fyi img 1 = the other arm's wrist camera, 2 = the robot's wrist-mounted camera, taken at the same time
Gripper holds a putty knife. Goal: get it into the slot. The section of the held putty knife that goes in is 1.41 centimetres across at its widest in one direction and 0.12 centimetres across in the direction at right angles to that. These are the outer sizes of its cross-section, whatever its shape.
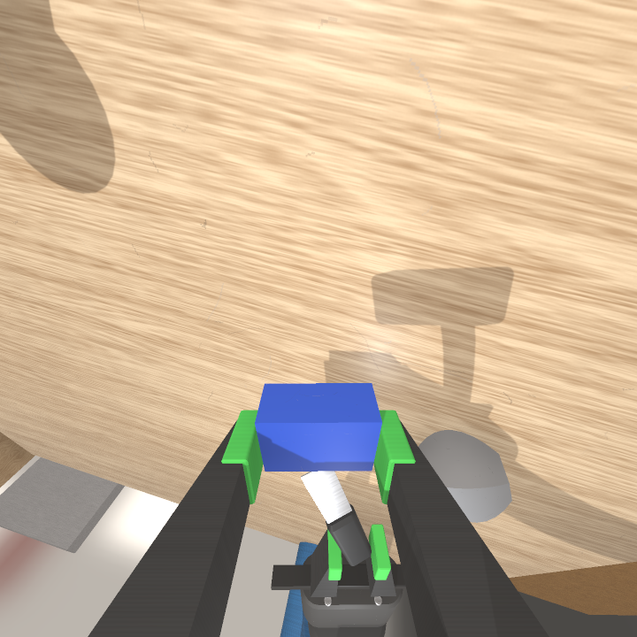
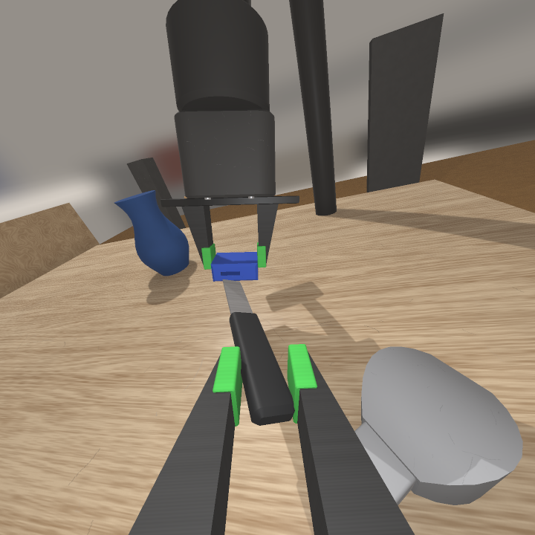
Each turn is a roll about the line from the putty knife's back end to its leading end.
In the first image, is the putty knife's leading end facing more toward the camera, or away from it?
toward
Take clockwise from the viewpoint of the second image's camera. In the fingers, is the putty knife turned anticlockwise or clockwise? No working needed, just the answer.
clockwise
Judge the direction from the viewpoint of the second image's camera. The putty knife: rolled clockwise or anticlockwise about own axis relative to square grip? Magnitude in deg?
18.3° clockwise
